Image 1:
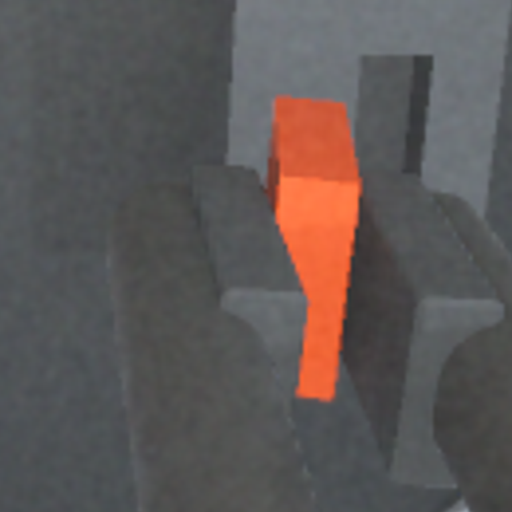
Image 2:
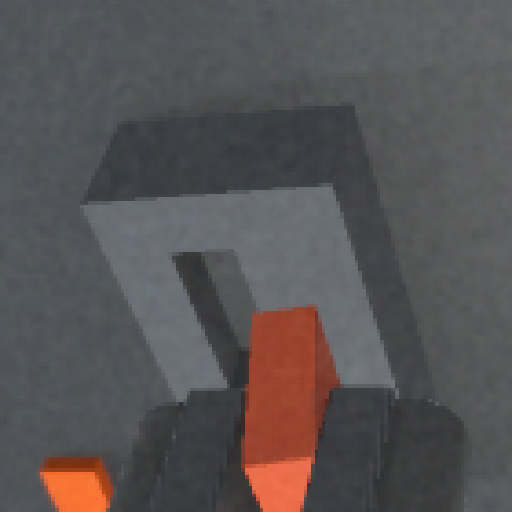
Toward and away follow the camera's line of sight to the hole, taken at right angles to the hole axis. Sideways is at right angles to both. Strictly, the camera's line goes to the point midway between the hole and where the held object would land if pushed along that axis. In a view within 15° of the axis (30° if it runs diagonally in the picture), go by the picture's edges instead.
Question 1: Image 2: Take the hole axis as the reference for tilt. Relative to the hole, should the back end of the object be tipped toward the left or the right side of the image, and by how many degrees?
Toward the left side, 8 degrees
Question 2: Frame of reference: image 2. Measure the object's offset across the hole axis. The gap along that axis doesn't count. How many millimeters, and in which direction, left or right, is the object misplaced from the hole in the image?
9.9 mm, right
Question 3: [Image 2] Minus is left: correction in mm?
-9.9 mm
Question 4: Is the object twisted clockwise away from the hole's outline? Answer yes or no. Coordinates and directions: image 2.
Yes
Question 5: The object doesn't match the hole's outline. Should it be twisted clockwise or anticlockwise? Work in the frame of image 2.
anticlockwise
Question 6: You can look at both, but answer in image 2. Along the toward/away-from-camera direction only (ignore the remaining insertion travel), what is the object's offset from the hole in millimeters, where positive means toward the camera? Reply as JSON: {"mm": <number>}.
{"mm": 5.7}
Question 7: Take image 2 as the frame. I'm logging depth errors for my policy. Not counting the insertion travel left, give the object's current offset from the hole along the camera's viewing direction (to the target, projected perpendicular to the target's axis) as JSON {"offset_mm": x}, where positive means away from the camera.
{"offset_mm": -5.7}
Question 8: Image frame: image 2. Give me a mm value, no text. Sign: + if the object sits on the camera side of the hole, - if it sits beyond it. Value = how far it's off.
5.7
